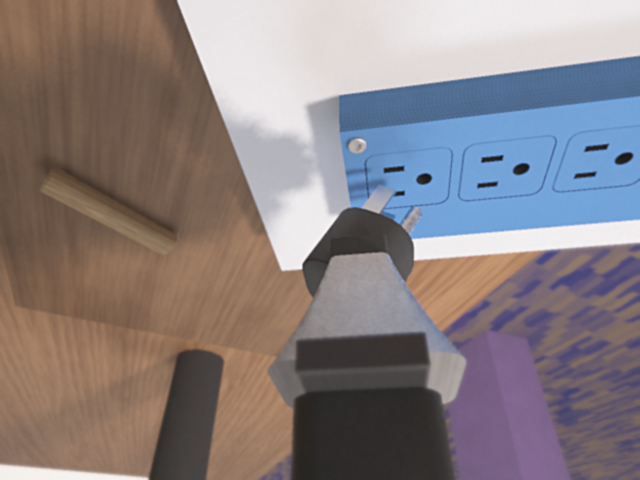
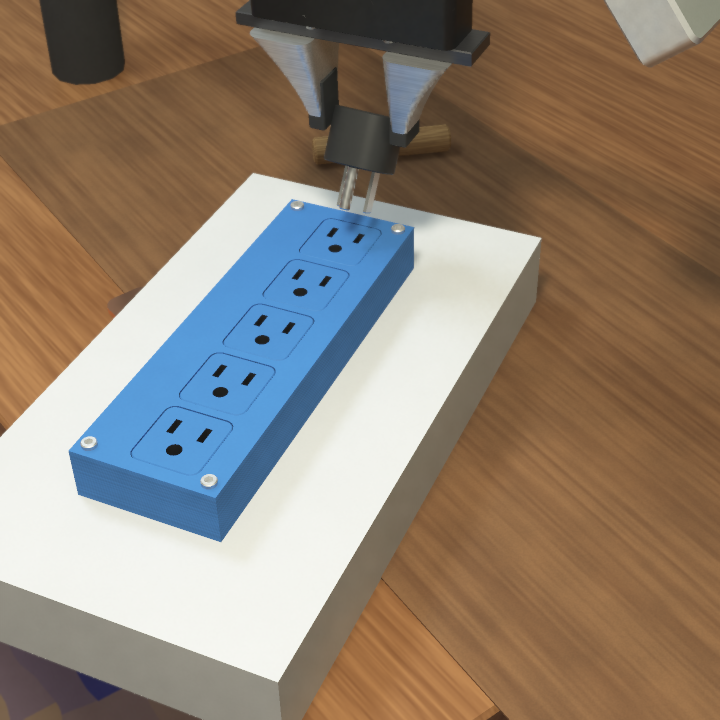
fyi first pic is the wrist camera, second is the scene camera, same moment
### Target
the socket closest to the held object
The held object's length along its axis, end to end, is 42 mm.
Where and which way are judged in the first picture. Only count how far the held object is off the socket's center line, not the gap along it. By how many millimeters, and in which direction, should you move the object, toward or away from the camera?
3.0 mm away from the camera
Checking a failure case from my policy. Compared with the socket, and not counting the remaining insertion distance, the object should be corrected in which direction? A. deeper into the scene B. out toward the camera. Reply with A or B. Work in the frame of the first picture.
A
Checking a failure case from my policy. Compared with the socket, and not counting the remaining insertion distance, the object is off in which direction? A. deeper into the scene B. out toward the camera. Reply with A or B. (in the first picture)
B
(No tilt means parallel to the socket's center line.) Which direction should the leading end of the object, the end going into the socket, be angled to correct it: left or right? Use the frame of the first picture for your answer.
left
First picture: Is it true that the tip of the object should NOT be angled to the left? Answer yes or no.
no
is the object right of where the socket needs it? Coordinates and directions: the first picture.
no
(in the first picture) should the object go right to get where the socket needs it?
yes
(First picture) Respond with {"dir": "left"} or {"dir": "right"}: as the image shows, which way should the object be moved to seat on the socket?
{"dir": "right"}
